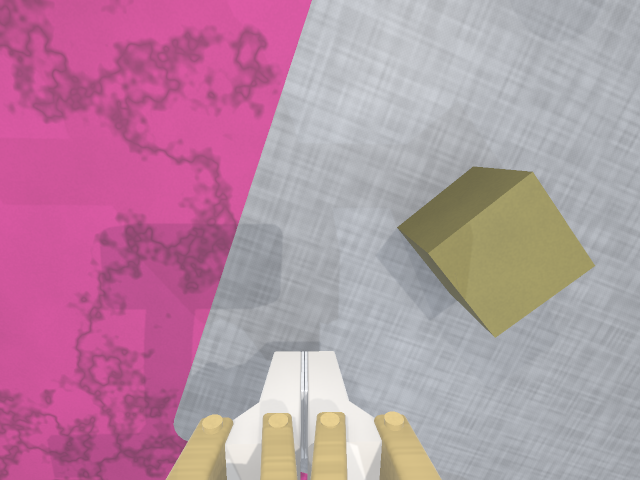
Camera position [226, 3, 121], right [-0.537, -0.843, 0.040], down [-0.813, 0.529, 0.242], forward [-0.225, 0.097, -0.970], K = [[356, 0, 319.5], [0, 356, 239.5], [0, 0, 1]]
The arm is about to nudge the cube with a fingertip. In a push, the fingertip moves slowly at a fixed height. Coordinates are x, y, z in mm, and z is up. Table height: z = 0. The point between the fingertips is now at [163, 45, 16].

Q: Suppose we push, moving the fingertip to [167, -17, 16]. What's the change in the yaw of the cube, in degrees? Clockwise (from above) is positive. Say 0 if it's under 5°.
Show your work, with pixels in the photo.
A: The push goes from [304, 381] to [460, 278].
In the photo, it goes mostly right.
The center of mass is at [483, 244].
The push's line passes below the center of mass.
Pushing right, below the center of mass, turns it counterclockwise.
Answer: -17

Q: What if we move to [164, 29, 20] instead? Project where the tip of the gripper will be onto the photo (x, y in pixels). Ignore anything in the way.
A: [343, 363]

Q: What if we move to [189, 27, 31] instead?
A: [308, 315]
